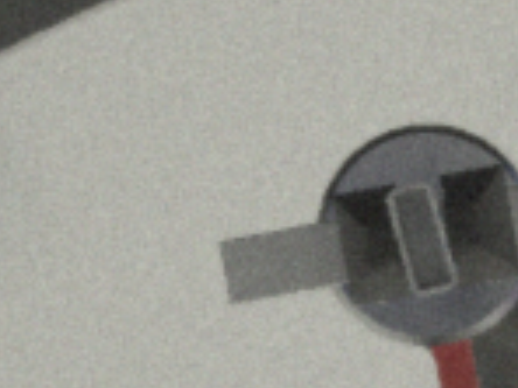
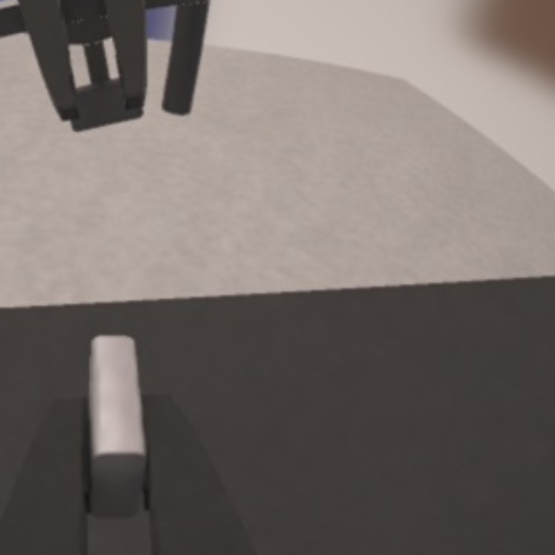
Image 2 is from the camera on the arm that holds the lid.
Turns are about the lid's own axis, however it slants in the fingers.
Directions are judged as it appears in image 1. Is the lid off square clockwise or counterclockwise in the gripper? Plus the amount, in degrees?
5 degrees counterclockwise

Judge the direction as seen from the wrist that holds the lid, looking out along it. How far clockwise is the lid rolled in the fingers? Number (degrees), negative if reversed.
5

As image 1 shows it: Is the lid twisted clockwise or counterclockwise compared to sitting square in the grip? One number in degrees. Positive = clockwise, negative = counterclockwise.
-5

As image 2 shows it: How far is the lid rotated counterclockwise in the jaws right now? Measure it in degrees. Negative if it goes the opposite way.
-5
